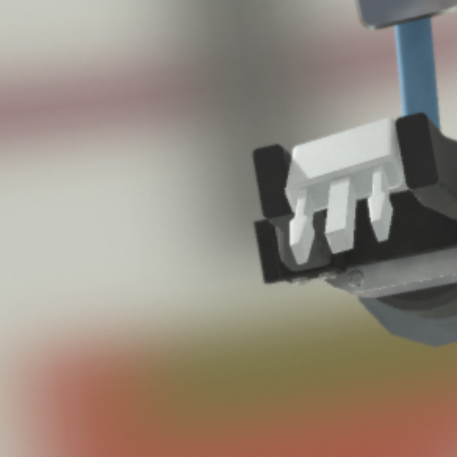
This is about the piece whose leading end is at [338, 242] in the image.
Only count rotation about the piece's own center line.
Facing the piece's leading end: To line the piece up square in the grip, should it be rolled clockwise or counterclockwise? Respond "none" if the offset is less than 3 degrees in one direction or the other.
clockwise

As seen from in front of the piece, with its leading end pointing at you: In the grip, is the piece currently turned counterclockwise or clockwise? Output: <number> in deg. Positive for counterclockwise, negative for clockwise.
5
